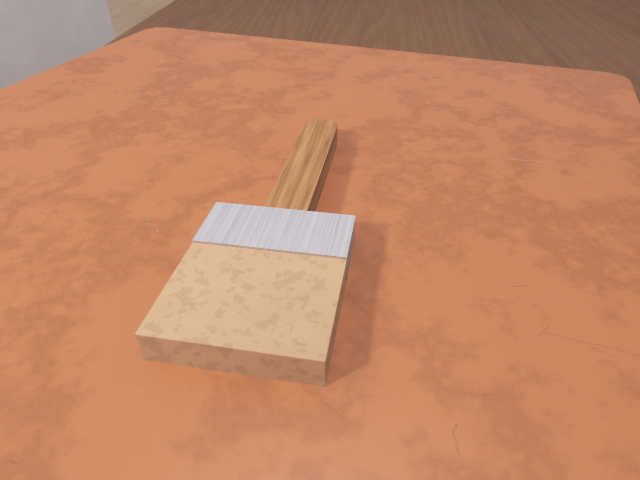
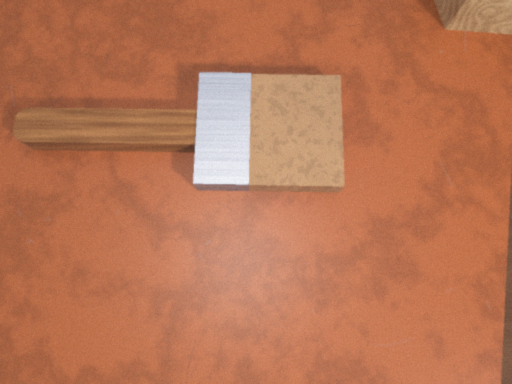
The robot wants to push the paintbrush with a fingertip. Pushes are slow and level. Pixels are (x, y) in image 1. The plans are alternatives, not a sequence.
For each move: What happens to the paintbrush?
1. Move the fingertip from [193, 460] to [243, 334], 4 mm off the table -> It slides along with almost no turn.
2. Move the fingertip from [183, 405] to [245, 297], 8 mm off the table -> It slides along with almost no turn.
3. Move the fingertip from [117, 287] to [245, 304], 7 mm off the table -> It slides, and turns counterclockwise by about 20° (seen from above).
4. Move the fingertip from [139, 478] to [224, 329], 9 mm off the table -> It slides along with almost no turn.
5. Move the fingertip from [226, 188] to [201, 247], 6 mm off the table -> It slides, and turns counterclockwise by about 20° (seen from above).
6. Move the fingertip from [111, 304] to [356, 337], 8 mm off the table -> It slides, and turns counterclockwise by about 40° (seen from above).
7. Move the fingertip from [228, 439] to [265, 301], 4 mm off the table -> It slides along with almost no turn.
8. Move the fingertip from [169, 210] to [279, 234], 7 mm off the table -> It slides along with almost no turn.
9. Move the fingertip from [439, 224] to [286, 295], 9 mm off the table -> It slides, and turns clockwise by about 15° (seen from above).
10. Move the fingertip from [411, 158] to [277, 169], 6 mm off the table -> It slides, and turns counterclockwise by about 20° (seen from above).
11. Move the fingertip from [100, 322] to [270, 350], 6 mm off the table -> It slides, and turns counterclockwise by about 25° (seen from above).
